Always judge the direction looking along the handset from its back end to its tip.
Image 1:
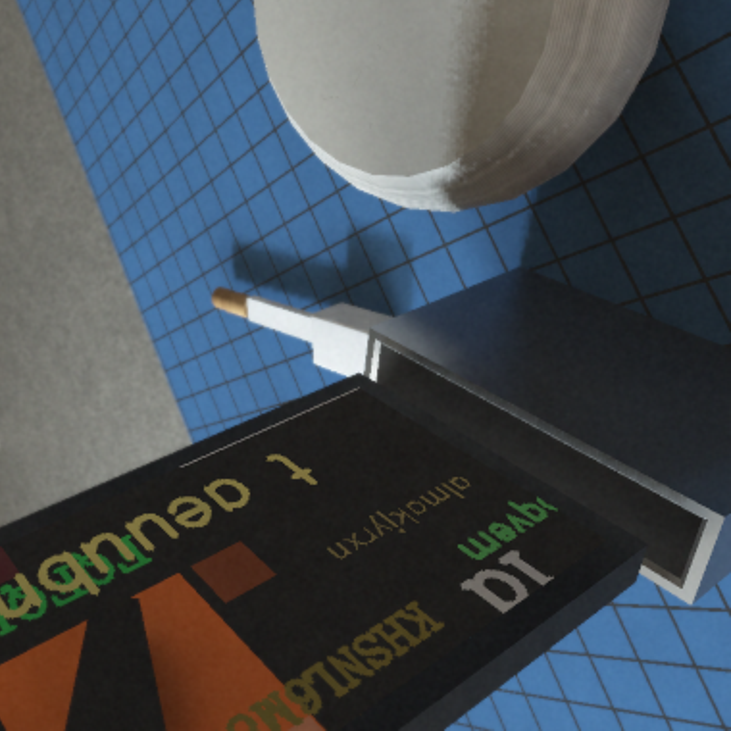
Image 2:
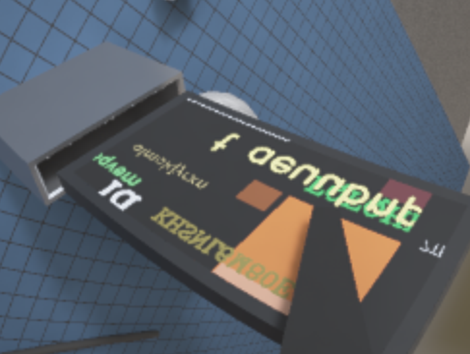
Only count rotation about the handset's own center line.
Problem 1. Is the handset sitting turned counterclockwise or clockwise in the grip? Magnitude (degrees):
0°
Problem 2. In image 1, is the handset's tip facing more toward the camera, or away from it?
Away
